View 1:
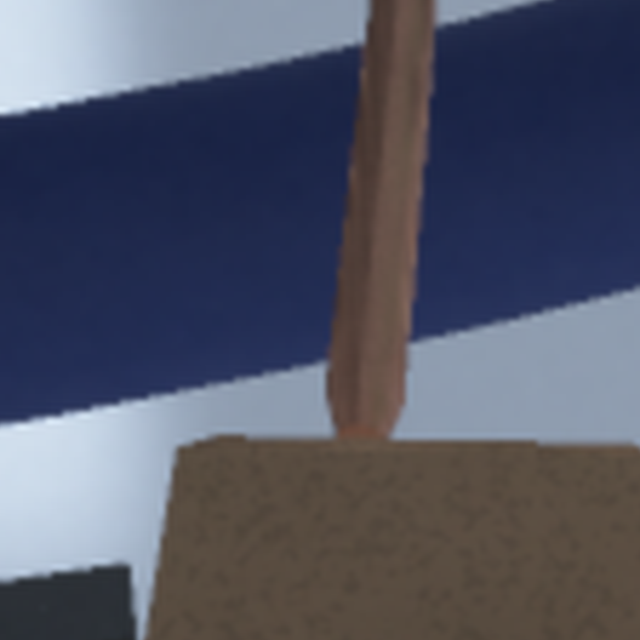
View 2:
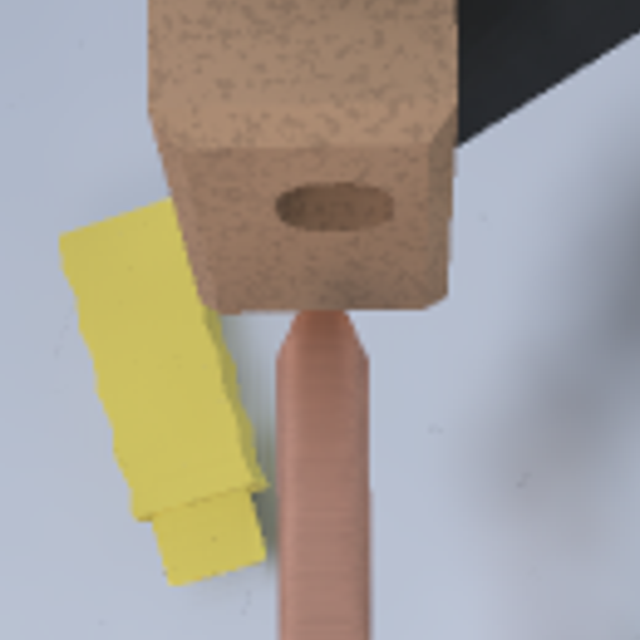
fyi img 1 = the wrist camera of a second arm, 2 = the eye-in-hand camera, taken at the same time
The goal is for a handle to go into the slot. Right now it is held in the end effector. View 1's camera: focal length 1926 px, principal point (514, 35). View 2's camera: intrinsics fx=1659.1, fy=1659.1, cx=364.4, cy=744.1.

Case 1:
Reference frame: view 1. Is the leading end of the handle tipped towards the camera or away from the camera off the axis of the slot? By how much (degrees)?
0 degrees
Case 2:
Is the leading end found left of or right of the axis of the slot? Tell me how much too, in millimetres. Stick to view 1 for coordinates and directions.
left, 11.1 mm
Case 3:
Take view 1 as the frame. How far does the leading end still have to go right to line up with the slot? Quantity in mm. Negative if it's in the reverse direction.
11.1
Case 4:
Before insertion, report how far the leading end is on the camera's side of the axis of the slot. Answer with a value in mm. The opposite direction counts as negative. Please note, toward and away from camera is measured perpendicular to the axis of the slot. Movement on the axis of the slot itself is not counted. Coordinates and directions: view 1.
-2.9
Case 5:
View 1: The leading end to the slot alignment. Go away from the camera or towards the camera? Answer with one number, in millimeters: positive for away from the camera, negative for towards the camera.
-2.9
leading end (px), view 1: (360, 441)
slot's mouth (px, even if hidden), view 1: (497, 491)
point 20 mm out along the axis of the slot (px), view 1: (507, 275)
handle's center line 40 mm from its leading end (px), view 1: (397, 60)
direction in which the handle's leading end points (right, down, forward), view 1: [-0.04, 0.76, -0.65]
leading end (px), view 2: (321, 318)
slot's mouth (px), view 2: (335, 208)
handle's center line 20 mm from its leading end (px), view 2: (324, 524)
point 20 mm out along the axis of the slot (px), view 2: (338, 426)
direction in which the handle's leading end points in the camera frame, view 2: [-0.01, -0.98, 0.18]
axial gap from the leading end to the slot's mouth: 5.1 mm
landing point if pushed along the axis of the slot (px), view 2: (321, 267)
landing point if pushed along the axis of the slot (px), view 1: (354, 499)
